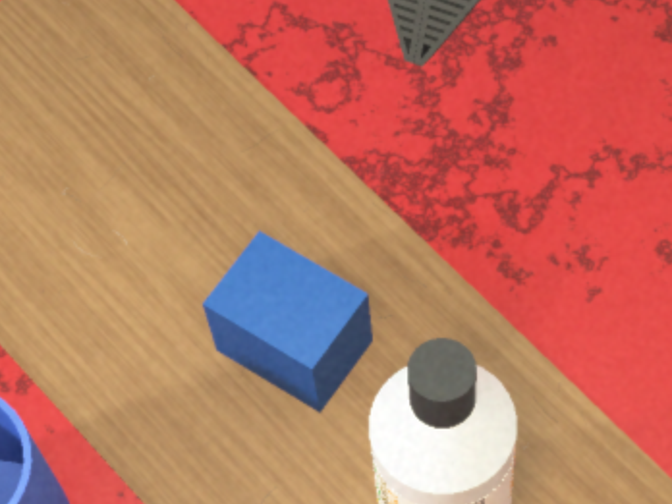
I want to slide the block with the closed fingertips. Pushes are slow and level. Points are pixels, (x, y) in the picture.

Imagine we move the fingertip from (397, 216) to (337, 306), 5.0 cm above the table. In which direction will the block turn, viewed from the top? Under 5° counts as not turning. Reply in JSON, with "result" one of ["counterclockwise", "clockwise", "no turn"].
{"result": "clockwise"}
